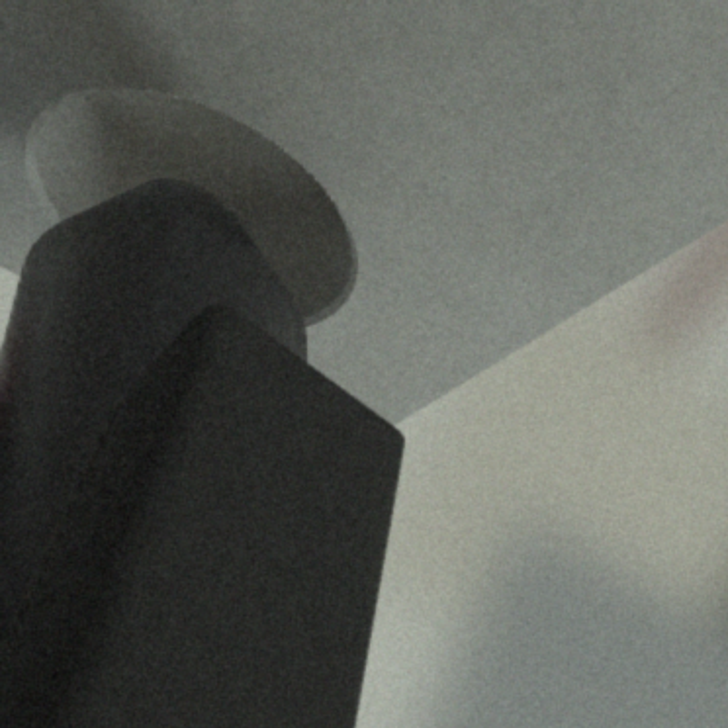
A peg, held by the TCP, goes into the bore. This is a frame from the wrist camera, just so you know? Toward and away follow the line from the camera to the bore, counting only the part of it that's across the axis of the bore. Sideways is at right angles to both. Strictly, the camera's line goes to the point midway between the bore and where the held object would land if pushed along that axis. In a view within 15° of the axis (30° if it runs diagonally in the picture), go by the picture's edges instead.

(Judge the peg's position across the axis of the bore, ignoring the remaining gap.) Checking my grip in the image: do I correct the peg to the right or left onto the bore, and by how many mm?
Right, 1 mm

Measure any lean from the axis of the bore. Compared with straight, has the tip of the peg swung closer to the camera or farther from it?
farther

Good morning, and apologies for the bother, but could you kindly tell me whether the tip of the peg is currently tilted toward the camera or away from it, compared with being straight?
Away

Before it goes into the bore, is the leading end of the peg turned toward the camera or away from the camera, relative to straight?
away

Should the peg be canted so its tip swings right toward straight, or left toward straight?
Right

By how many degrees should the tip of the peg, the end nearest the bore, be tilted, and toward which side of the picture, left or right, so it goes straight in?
4° to the right

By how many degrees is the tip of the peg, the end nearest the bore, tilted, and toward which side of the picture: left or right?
4° to the left

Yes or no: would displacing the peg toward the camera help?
No

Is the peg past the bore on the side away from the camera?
No
